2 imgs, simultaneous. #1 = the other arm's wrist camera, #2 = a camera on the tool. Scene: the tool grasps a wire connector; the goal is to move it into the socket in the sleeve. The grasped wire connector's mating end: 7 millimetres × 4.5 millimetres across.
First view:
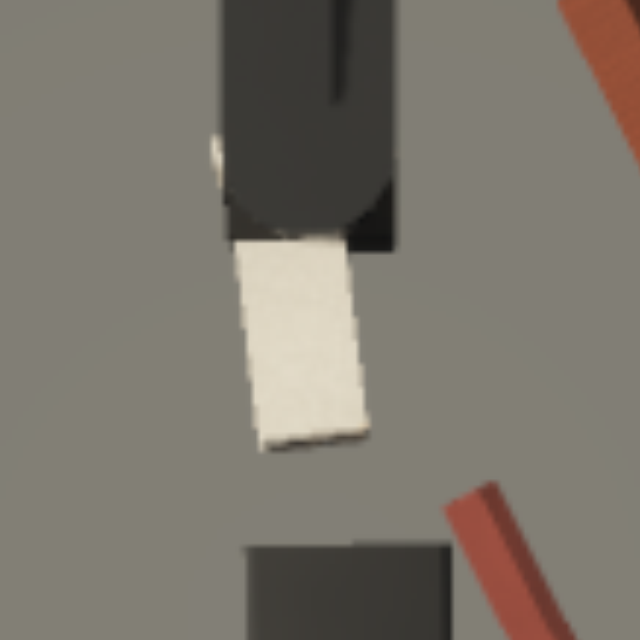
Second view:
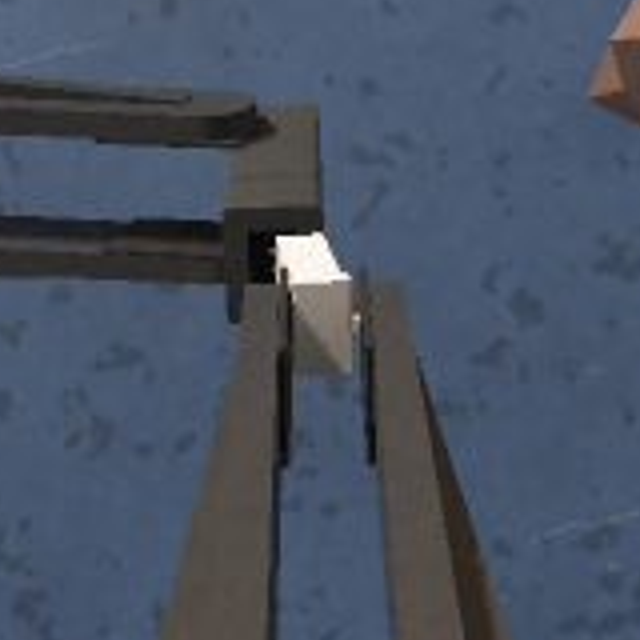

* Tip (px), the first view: (314, 442)
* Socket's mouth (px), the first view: (347, 545)
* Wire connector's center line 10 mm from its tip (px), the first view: (296, 291)
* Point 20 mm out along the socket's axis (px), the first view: (342, 230)
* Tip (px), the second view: (300, 269)
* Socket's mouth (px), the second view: (273, 265)
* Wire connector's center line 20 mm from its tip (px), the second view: (322, 328)
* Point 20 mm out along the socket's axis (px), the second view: (269, 344)
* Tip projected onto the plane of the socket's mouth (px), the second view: (300, 245)
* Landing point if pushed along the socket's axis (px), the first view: (316, 546)
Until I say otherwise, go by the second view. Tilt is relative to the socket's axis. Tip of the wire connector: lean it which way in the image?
Right
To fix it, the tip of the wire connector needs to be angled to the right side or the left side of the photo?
It needs to be angled to the right side.
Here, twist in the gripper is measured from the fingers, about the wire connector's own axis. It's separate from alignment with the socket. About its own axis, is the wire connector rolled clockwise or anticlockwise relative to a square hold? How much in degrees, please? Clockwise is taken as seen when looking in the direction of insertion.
0 degrees
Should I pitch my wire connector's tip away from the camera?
No.
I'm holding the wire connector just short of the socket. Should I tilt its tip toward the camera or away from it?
Toward the camera.
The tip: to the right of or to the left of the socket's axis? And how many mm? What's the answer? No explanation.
Right, 3 mm
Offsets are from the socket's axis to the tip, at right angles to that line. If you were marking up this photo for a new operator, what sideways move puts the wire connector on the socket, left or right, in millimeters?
Left, 3 mm
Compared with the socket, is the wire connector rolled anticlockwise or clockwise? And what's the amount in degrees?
Clockwise, 1 degree
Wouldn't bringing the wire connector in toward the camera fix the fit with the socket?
No
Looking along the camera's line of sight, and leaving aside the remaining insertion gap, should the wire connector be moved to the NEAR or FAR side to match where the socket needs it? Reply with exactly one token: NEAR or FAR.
FAR
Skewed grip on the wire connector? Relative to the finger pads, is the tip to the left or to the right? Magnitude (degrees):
Left, 6 degrees
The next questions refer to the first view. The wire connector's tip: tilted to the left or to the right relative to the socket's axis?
Right
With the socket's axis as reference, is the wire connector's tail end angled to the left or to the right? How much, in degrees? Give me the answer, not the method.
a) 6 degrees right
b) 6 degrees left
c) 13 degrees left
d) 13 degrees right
b
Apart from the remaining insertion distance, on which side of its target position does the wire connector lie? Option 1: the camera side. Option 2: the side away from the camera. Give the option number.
2
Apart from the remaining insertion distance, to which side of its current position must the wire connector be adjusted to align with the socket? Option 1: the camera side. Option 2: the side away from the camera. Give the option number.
1
